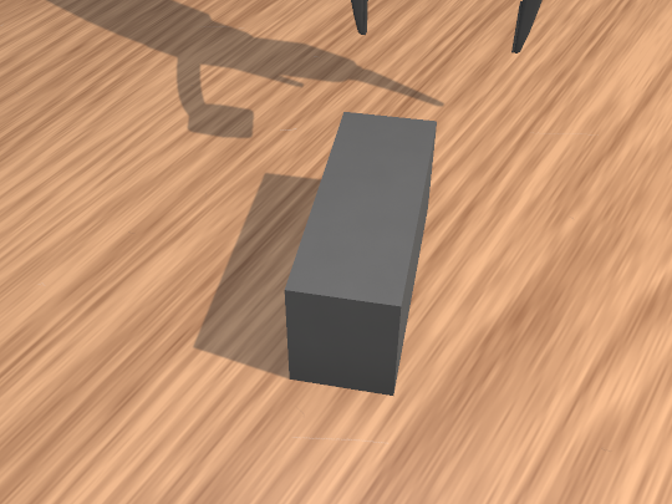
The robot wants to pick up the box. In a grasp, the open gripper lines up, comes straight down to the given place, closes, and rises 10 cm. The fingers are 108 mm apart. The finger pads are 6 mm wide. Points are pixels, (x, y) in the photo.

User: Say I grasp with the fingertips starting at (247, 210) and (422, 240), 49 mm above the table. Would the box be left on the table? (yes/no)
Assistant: no
